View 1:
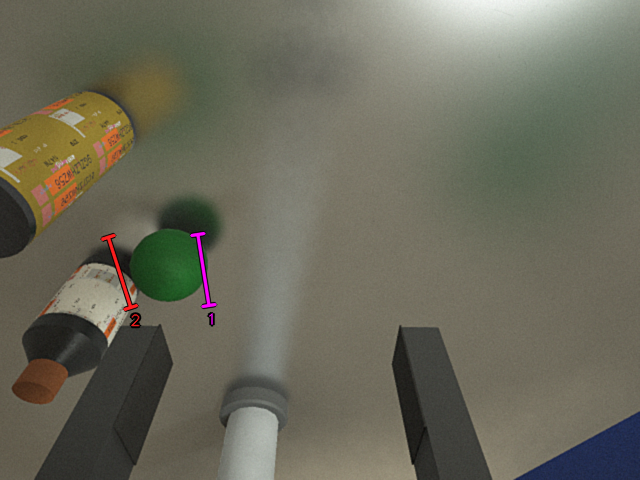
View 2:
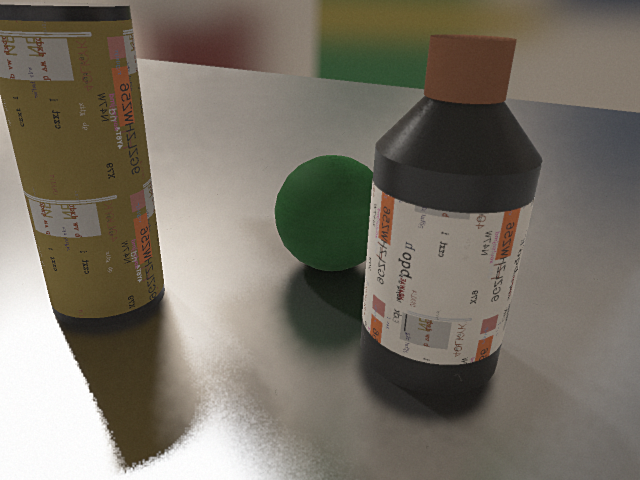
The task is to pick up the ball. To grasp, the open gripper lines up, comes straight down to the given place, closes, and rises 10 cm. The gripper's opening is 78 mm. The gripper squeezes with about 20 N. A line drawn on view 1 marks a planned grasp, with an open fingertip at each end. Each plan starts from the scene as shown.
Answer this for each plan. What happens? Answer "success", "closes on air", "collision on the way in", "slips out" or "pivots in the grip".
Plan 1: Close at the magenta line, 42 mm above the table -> slips out
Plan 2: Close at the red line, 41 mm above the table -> collision on the way in
